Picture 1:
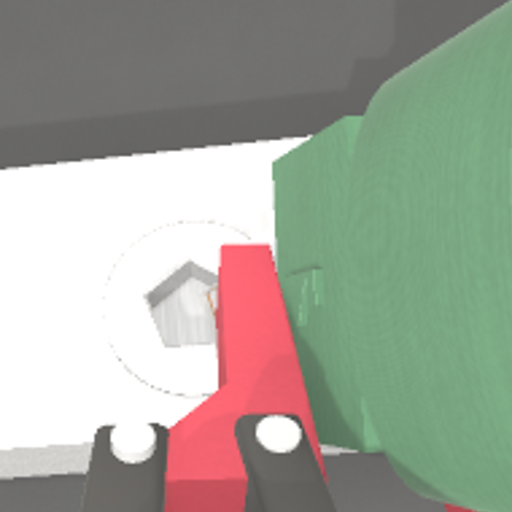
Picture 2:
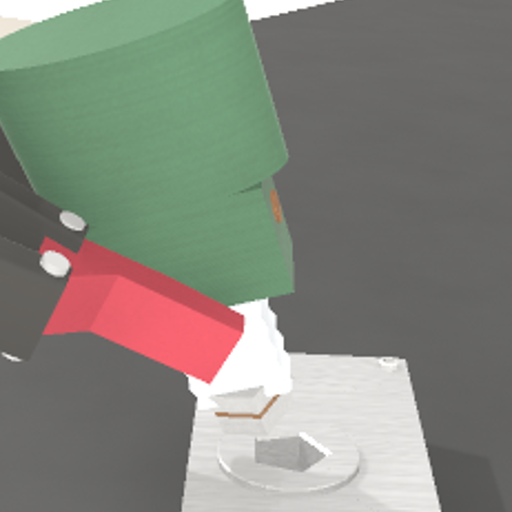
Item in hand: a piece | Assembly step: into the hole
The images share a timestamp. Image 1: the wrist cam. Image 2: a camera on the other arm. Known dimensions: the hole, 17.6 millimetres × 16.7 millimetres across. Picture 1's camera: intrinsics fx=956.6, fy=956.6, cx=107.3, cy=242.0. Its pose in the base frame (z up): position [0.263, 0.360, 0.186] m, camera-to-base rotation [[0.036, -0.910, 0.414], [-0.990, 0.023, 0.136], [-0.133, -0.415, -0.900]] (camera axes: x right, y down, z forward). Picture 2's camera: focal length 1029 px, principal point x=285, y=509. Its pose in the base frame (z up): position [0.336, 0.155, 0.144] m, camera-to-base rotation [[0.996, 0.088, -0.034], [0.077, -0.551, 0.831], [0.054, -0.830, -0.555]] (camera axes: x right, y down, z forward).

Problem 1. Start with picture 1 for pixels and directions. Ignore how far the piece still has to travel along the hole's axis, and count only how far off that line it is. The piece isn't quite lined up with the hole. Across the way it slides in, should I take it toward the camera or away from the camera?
away
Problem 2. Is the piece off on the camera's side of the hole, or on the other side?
the camera's side
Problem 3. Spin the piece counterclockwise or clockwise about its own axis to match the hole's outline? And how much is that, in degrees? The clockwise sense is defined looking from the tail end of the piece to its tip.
Counterclockwise, 1 degree
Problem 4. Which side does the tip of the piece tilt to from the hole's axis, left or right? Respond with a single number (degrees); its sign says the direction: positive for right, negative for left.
-17
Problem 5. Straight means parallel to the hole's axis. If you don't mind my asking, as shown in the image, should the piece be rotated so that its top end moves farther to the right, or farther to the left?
Its top end should move 17° farther to the left.
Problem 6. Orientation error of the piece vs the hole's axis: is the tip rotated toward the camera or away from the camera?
Away
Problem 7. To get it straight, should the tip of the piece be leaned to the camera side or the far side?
Lean it 18° to the camera side.
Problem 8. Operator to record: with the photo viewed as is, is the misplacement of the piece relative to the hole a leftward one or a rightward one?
Rightward
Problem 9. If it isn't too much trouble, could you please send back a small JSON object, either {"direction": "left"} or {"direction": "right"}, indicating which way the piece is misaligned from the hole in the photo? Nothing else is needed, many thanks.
{"direction": "right"}
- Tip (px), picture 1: x=246, y=312
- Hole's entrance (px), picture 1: x=193, y=303
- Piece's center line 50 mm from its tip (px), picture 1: x=381, y=287
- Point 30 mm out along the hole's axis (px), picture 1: x=183, y=235
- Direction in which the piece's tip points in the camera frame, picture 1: [-0.17, 0.13, 0.98]
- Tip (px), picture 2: x=256, y=411
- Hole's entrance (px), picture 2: x=289, y=450
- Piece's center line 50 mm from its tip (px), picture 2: x=183, y=230
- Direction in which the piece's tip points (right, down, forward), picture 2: [0.25, 0.61, 0.75]
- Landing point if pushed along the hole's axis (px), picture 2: x=253, y=468
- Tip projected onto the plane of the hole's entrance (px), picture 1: x=246, y=341
